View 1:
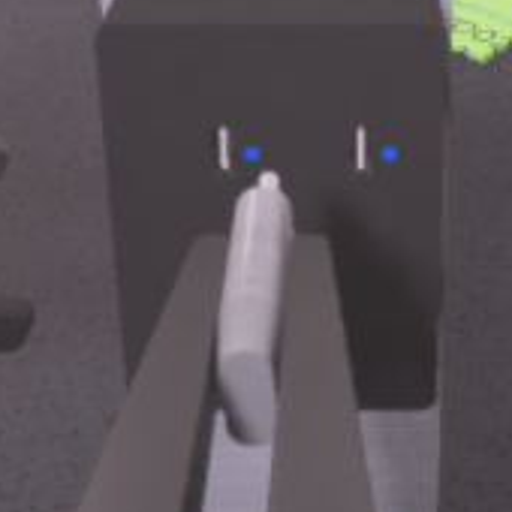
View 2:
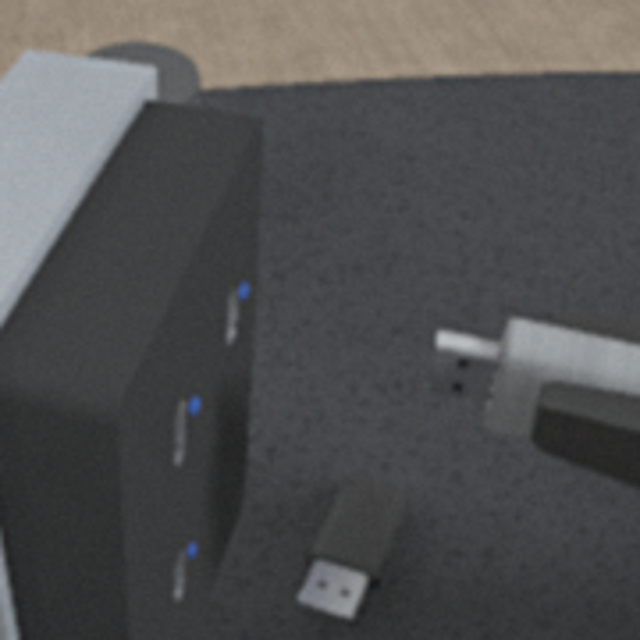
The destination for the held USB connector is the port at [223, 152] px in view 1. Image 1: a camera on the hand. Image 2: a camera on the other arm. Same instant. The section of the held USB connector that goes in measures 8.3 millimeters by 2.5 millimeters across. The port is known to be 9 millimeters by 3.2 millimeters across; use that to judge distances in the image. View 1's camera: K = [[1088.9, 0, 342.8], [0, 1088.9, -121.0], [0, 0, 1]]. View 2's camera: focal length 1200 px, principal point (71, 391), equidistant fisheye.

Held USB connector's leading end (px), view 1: (271, 199)
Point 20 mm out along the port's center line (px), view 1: (206, 238)
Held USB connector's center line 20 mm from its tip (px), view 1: (258, 311)
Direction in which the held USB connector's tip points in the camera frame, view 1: [0.01, -0.34, 0.94]
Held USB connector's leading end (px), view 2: (431, 360)
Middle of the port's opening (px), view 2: (180, 433)
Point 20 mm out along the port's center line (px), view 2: (358, 474)
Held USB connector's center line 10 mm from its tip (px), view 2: (523, 380)
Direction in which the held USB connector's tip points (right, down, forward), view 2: [-0.93, -0.22, 0.30]
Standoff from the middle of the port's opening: 25 mm
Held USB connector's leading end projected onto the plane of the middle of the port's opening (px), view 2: (206, 311)
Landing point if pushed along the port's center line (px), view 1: (283, 96)
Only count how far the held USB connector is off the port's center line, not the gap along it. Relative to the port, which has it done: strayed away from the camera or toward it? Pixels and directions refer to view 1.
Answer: toward
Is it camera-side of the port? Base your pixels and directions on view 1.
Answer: Yes.
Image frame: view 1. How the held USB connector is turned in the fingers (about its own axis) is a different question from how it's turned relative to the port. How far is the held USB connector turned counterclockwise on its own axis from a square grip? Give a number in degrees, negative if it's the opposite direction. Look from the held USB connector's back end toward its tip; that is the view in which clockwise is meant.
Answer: +4
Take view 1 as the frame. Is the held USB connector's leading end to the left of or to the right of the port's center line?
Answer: Right
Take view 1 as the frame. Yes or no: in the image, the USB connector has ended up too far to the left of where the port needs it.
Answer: No
